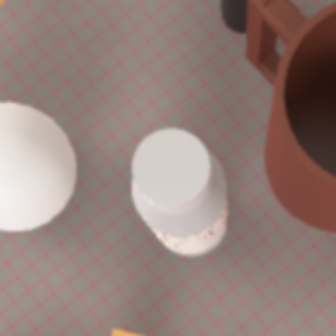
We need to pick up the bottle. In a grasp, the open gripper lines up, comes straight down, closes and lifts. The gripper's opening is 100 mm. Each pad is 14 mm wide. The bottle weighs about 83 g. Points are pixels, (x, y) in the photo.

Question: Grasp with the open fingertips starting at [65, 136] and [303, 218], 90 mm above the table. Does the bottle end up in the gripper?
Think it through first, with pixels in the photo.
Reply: Way in: clear.
The fingers overlap it by 25 mm from their tips.
Width at the pads: 30 mm
Once gripped, the pads press on it about 20° from head-on.
Weight: about 83 g
Center of mass: [184, 201], 3 mm horizontally from the middle of where it's gripped
The pads can hold that.
Answer: Yes
